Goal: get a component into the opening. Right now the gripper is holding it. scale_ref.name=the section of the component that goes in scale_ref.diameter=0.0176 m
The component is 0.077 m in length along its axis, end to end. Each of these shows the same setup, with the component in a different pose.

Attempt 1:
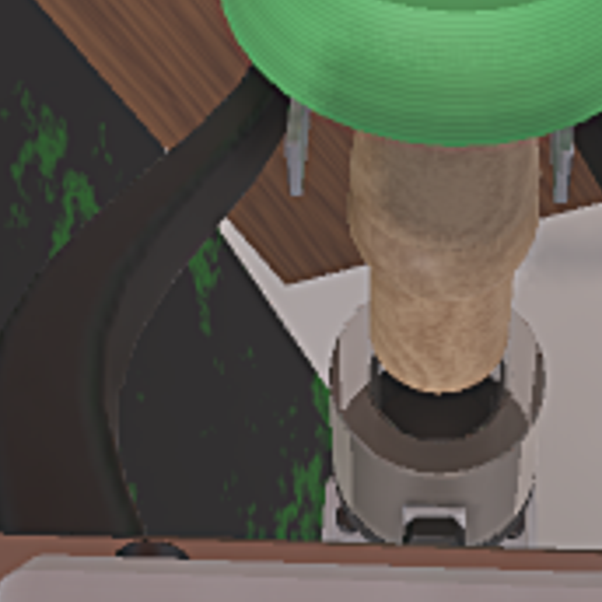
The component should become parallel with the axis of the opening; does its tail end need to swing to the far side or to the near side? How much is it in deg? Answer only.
0 deg

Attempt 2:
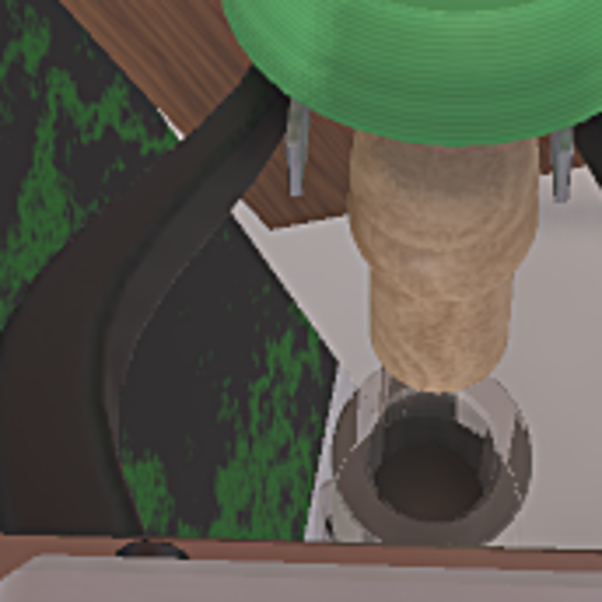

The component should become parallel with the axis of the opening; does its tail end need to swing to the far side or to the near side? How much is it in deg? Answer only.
Near side, 5 deg
